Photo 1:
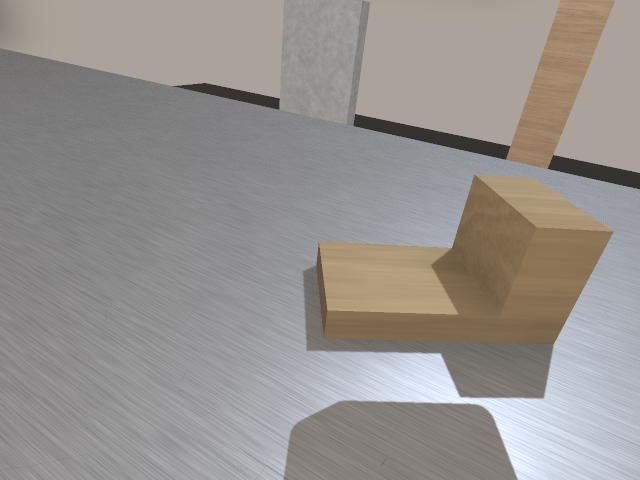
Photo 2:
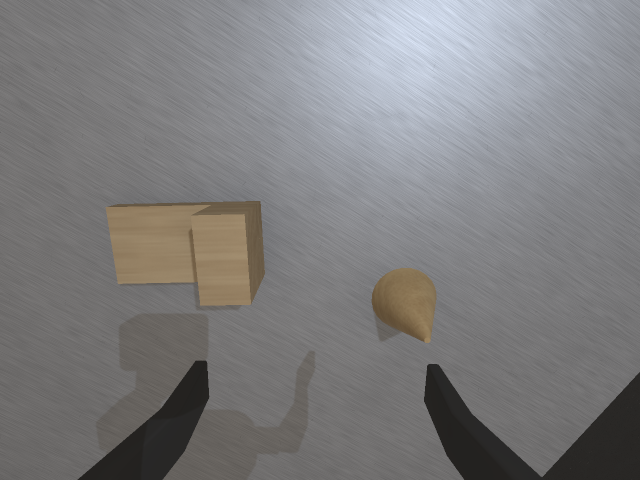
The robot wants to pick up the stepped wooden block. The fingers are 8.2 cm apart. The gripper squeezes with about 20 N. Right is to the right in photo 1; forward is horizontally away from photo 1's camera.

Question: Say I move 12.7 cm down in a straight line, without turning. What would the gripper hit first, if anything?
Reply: The stepped wooden block
